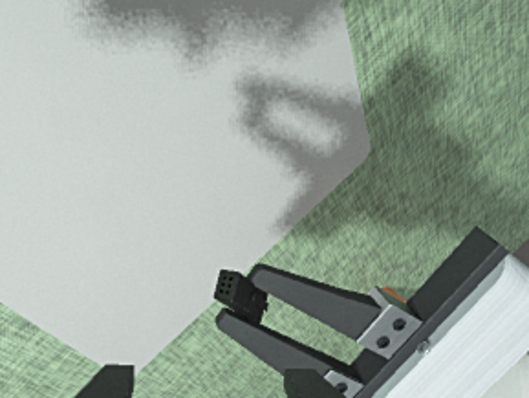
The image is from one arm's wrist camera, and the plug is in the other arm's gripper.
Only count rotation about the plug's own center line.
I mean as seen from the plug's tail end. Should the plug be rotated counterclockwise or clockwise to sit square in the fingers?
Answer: Counterclockwise
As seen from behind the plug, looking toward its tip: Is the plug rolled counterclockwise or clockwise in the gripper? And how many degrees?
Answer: Clockwise, 32°
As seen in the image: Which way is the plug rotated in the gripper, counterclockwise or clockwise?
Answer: Counterclockwise
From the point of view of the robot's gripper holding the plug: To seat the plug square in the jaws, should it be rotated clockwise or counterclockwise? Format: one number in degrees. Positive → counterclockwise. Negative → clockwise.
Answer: 32
